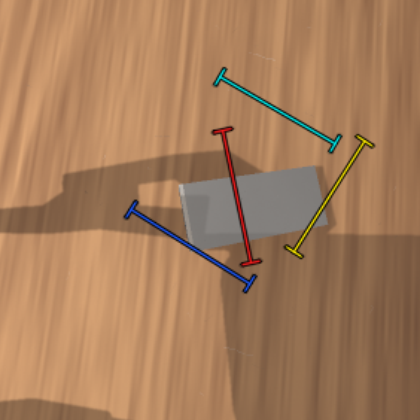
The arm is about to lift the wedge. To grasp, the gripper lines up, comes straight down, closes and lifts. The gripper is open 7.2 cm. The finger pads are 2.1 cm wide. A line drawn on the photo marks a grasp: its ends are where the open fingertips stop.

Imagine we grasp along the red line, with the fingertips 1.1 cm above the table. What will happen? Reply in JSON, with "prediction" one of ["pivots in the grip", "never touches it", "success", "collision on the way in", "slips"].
{"prediction": "success"}
